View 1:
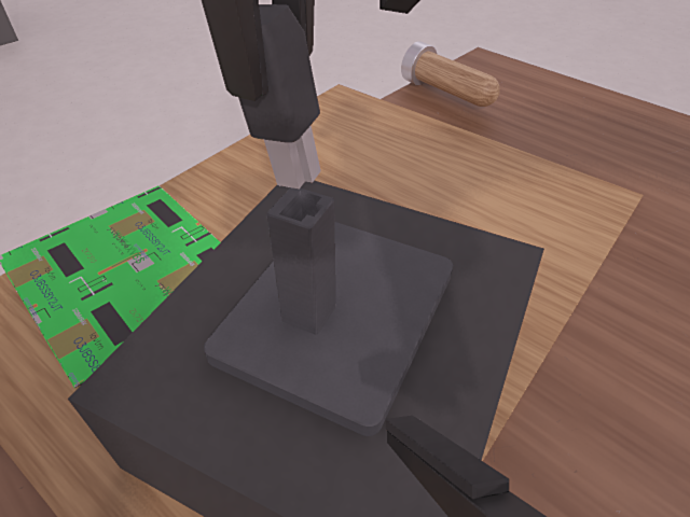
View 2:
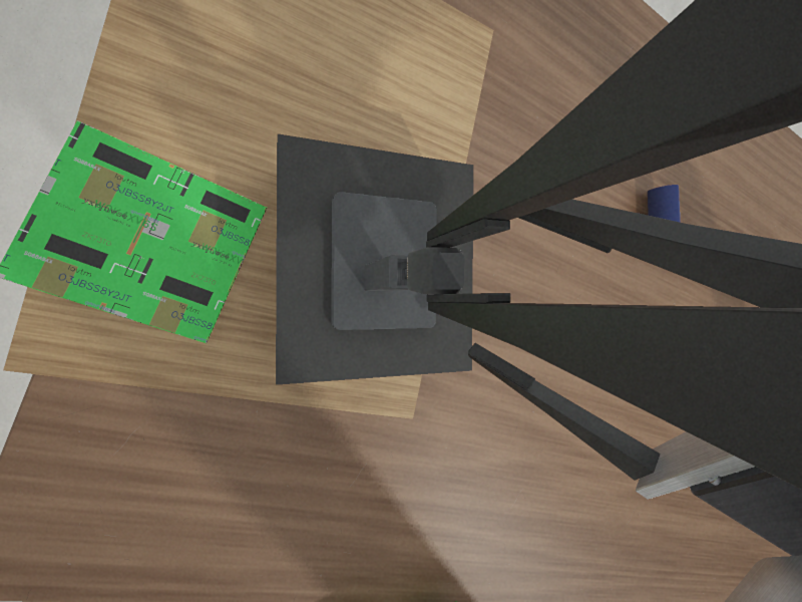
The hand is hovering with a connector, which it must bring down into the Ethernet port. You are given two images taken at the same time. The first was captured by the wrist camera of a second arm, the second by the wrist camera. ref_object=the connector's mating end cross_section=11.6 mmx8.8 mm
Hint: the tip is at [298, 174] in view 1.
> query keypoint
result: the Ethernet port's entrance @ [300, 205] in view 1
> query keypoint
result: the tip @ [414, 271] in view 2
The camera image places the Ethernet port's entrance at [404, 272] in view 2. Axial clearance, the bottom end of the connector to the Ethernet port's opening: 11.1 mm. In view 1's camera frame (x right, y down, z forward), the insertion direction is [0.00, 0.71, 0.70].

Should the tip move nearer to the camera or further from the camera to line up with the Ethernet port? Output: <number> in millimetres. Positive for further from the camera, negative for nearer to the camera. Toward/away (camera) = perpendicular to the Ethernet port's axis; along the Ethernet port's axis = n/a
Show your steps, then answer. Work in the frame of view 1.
View 1: tip at [298, 174], Ethernet port at [300, 205]
View 2: tip at [414, 271], Ethernet port at [404, 272]
Let g be the gap along the axis, d the offset away from view 1's camera, and s the offset to the right in view 1
s ≈ 0.1 mm
In view 1 it looks 8.2 mm out along the axis: 0.78 g + 0.62 d = 8.2
In view 2 it looks 0.6 mm across the axis (down is positive): -0.94 d - 0.33 s = 0.6
Solving: g = 11.0 mm, d = -0.7 mm
=> 0.7

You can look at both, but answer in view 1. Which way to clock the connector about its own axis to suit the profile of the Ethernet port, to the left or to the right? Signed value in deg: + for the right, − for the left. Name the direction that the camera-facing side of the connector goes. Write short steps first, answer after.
Across its tip, its midline runs from [284, 172] to [313, 176]
Matched to the Ethernet port, that would run from [284, 172] to [313, 177]
So it's rolled about 1° to the right
=> -1
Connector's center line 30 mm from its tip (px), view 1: [271, 66]
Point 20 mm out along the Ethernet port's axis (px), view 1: [296, 144]
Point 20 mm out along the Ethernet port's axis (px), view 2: [421, 268]
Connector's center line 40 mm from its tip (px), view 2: [447, 271]
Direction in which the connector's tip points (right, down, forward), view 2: [-0.21, -0.08, 0.97]
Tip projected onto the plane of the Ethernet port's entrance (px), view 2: [405, 273]
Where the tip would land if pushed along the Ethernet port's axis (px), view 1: [301, 207]
